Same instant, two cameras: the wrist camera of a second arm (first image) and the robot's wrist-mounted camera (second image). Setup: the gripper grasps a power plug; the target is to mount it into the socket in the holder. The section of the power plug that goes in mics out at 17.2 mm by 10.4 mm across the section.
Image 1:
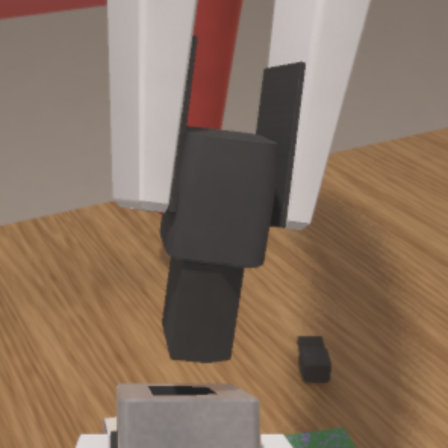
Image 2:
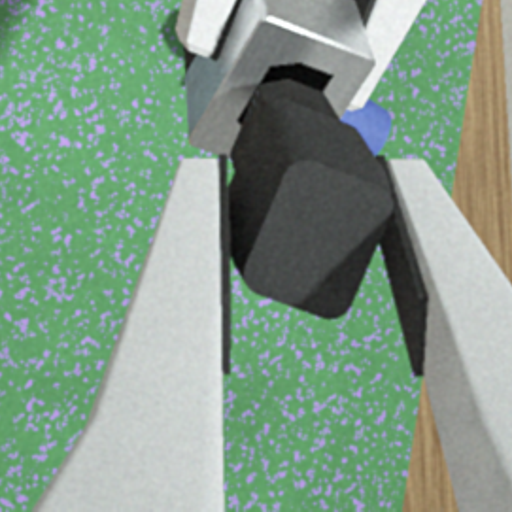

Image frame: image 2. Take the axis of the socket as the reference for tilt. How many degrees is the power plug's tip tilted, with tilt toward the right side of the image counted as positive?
-5°
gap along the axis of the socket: 8 mm
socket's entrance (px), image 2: (281, 104)
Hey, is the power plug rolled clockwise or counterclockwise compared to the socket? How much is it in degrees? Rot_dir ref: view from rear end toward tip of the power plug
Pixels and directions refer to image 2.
counterclockwise, 2°
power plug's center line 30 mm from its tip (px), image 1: (219, 172)
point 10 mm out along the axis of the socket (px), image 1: (180, 330)
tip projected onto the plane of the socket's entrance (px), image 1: (195, 390)
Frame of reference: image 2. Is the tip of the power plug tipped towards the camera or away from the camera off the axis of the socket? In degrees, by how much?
away, 19°
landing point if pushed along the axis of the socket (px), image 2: (268, 99)
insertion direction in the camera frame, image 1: [0.00, 0.99, -0.15]
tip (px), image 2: (273, 130)
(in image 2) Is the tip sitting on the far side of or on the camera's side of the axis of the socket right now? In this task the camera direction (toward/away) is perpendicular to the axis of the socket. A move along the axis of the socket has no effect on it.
camera's side
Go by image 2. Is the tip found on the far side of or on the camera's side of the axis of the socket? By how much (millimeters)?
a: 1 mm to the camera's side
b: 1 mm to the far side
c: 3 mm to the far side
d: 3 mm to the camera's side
a
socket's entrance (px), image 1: (181, 390)
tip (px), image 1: (195, 344)
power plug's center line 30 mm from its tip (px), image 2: (308, 216)
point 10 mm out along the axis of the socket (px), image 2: (288, 145)
